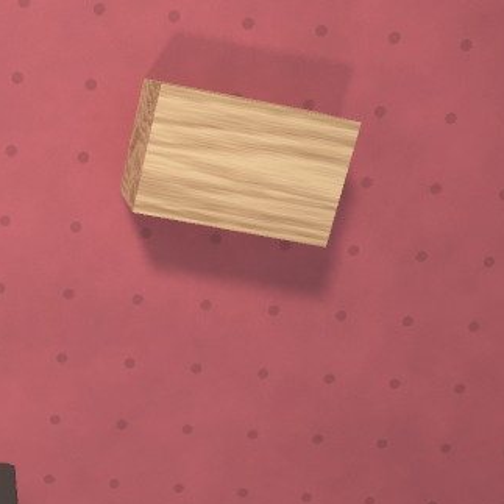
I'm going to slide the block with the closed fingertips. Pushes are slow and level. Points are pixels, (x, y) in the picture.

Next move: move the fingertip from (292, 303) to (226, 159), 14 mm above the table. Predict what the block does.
It slides, and turns counterclockwise by about 10° (seen from above).
